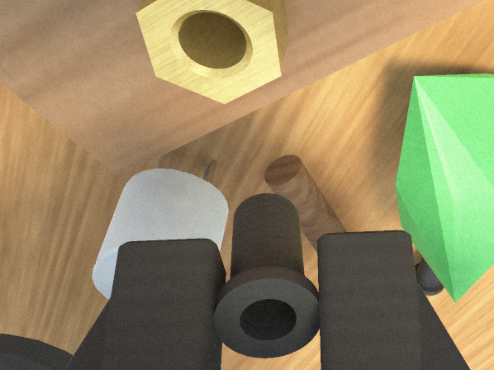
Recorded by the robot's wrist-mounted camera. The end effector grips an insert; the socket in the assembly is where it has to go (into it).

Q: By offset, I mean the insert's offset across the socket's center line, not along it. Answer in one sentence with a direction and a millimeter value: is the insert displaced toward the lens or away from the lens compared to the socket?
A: It is displaced 8.4 mm away from the lens.
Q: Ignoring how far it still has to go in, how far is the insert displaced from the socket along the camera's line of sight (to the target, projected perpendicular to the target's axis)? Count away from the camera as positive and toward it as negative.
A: +8.4 mm
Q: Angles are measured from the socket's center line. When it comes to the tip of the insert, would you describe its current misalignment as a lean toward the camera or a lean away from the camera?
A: Away
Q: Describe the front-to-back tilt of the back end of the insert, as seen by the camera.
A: Leaning toward the camera
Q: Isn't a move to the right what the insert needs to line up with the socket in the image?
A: No
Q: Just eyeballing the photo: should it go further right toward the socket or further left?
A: It should go further left.
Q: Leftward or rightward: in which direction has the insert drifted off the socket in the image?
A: Rightward
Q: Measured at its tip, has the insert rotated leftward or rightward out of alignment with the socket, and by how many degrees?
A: Leftward, 4°
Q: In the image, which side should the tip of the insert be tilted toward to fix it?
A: Right
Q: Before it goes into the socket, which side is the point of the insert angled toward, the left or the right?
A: It's angled toward the left.
